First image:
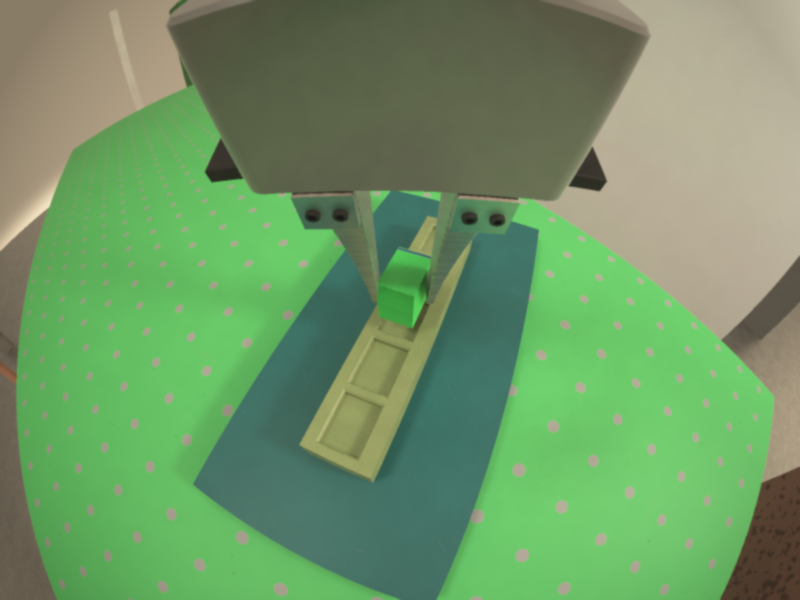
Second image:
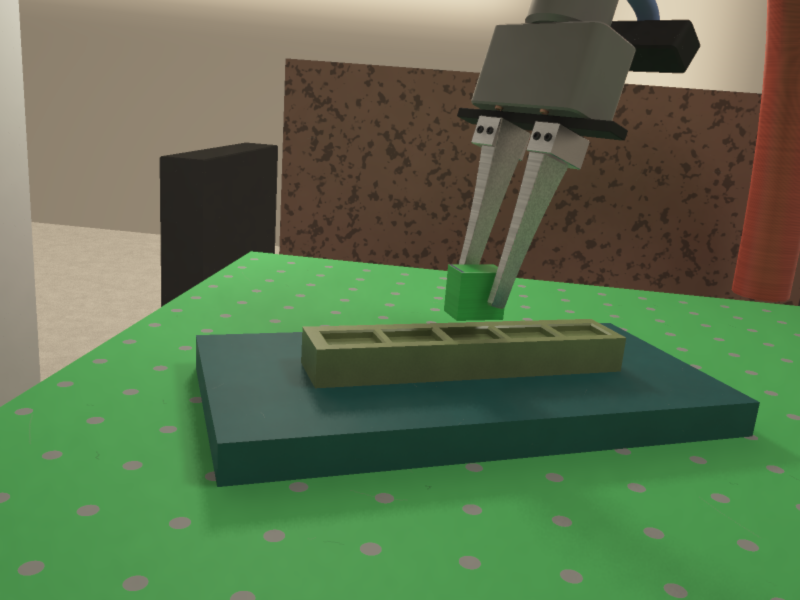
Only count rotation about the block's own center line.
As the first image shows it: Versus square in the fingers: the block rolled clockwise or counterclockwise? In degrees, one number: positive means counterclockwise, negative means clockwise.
-21
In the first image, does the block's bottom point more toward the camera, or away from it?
away
